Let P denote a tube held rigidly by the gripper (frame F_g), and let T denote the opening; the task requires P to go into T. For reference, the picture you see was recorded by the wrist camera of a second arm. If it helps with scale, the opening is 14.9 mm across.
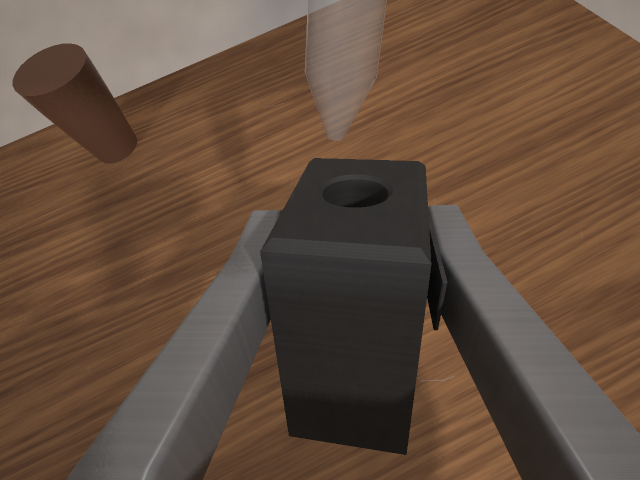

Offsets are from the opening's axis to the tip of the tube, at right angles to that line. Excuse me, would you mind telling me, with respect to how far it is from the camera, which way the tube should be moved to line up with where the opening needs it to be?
Nearer the camera

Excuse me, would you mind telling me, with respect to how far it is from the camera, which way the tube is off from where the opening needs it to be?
Too far from the camera

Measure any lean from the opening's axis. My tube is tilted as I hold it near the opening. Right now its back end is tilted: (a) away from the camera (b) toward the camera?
a

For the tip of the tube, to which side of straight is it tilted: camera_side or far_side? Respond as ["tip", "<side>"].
["tip", "camera_side"]

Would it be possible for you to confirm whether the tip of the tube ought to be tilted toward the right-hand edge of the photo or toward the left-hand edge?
It ought to be tilted toward the right-hand edge.

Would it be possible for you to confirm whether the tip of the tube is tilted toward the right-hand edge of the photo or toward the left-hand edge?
It is tilted toward the left-hand edge.

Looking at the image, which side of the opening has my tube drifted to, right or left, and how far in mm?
Left, 4 mm

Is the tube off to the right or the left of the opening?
It's off to the left.
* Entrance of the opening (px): x=355, y=189
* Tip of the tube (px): x=335, y=137
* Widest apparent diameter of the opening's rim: 66 px
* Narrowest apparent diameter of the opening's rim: 30 px
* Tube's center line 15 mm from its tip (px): x=341, y=61
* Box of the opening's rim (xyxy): [322, 175, 388, 205]
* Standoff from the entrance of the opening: 11 mm
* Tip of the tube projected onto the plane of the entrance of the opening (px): x=336, y=186
